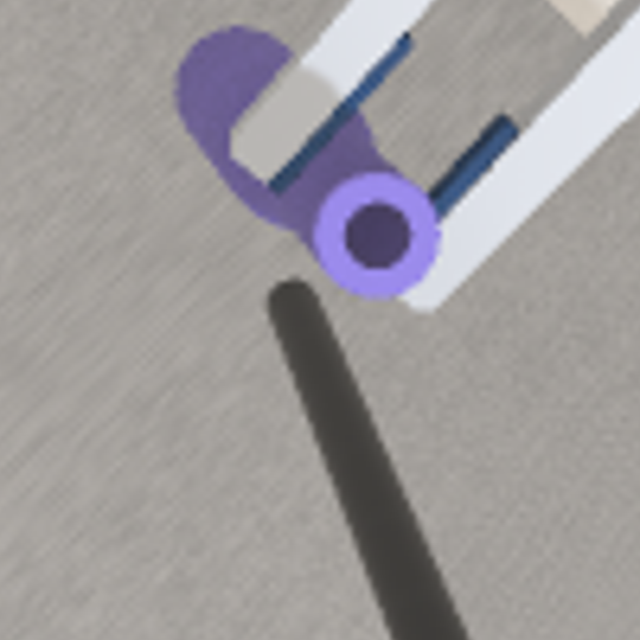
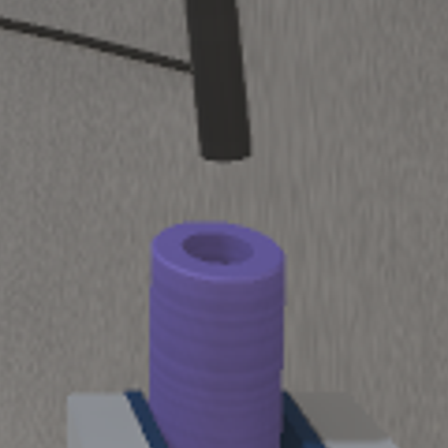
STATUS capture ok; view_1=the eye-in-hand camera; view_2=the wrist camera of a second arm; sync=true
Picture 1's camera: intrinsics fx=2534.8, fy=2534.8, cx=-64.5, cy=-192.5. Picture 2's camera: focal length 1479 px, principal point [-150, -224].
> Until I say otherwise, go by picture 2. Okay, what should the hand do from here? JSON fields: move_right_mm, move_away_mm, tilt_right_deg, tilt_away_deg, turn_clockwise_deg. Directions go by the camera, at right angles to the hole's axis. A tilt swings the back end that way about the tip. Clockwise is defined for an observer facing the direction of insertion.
{"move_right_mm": -0.7, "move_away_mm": -12.7, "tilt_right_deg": 7, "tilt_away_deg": -5, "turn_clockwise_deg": 0}
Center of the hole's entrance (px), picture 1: [377, 235]
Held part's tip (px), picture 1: [293, 305]
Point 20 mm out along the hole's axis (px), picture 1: [410, 270]
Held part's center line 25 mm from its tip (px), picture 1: [328, 390]
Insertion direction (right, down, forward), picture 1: [0.00, -0.02, 1.00]
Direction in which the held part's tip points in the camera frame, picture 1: [-0.01, -0.16, 0.99]
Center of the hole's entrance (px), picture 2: [217, 248]
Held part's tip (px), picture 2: [226, 154]
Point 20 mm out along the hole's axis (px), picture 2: [221, 76]
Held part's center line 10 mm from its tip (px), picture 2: [217, 71]
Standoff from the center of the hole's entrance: 0.006 m
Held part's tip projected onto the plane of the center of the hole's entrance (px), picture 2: [225, 202]
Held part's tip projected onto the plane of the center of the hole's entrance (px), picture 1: [285, 293]
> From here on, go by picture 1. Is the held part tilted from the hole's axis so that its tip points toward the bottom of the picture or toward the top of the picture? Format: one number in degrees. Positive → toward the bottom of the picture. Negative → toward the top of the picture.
-8
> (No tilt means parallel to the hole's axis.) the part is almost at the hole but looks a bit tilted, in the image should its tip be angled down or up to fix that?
its tip should be angled down.
